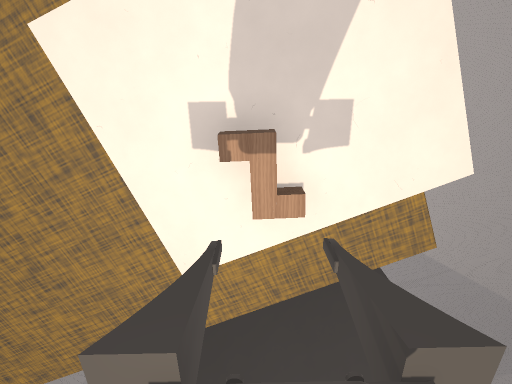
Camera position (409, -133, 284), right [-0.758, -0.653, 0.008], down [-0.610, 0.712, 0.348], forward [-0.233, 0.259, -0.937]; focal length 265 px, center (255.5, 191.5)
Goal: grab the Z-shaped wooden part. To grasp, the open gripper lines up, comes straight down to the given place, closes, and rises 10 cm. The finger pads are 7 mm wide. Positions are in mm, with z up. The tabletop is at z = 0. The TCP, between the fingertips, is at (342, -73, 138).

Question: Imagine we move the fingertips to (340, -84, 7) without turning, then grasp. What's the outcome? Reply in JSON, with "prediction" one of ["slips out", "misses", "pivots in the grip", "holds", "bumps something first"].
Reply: {"prediction": "holds"}

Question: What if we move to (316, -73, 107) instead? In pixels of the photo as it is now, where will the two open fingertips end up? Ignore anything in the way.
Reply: (253, 242) and (336, 240)

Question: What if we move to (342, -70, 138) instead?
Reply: (219, 247) and (320, 245)

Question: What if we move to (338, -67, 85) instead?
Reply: (228, 218) and (305, 216)
